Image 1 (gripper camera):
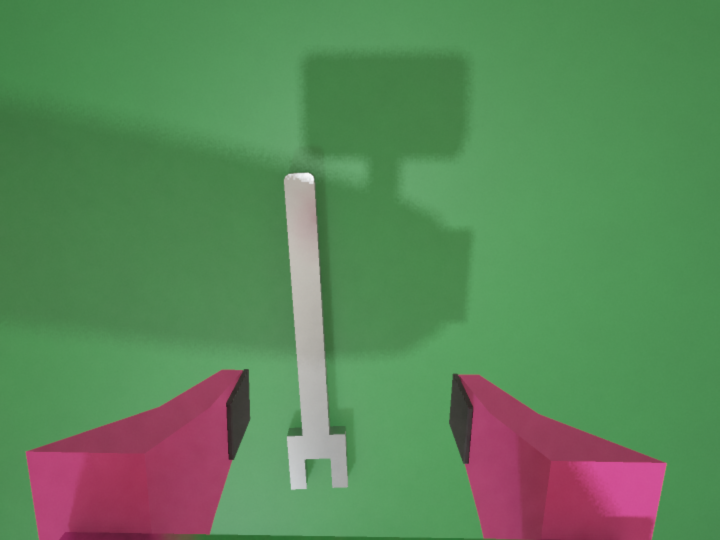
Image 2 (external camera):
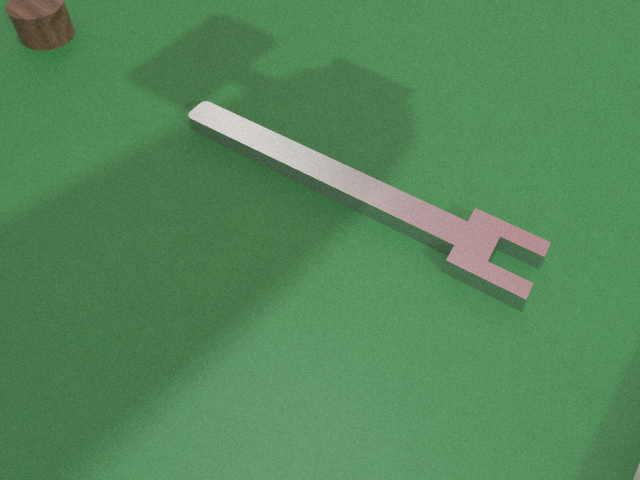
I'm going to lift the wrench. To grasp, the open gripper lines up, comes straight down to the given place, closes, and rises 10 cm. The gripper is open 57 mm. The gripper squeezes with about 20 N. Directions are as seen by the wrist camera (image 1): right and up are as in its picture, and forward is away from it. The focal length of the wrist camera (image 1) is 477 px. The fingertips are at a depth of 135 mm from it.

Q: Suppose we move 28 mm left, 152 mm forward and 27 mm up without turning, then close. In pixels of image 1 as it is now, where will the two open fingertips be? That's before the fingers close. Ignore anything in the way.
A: (261, 283) and (355, 285)

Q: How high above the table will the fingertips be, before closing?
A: 7 mm

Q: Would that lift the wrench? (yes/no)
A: yes
